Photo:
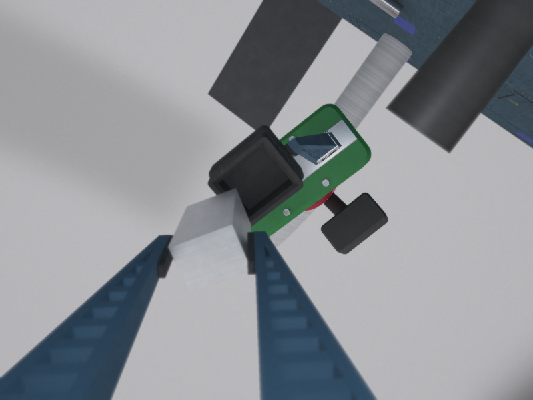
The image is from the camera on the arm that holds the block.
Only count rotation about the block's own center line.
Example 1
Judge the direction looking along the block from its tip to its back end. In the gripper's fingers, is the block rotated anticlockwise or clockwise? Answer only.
clockwise
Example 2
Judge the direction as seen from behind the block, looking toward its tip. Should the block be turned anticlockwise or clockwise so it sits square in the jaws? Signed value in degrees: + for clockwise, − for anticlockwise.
19
